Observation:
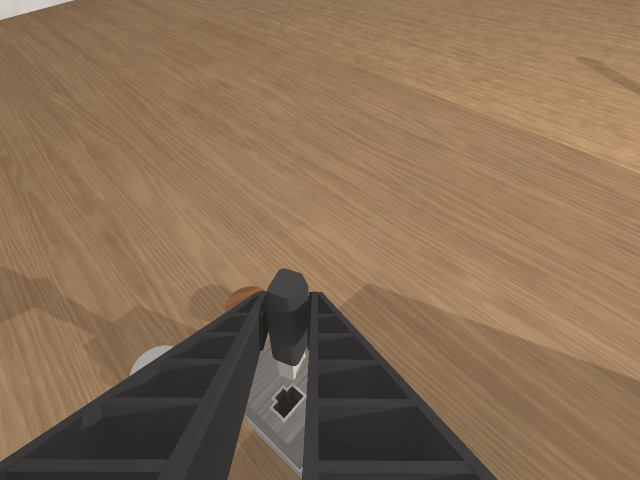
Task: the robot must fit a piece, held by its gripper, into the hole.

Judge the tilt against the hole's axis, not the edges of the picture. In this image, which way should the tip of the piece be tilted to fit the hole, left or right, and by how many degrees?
Right, 5.1 degrees
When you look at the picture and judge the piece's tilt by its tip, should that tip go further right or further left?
The tip should go further right.
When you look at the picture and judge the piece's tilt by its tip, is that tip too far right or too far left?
The tip is too far left.
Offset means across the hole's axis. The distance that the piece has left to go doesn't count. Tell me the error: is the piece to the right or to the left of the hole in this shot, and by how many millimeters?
To the right, 6.3 millimeters
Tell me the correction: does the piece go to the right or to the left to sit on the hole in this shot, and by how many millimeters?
To the left, 6.3 millimeters
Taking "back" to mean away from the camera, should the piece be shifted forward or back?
forward
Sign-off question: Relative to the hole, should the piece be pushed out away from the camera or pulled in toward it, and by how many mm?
In toward the camera, 9.1 mm
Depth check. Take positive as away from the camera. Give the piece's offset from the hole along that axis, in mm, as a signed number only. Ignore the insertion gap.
+9.1
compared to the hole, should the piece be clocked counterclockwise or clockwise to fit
clockwise
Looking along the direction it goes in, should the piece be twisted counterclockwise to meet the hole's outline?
No.
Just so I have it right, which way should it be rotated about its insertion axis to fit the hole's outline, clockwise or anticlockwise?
Clockwise
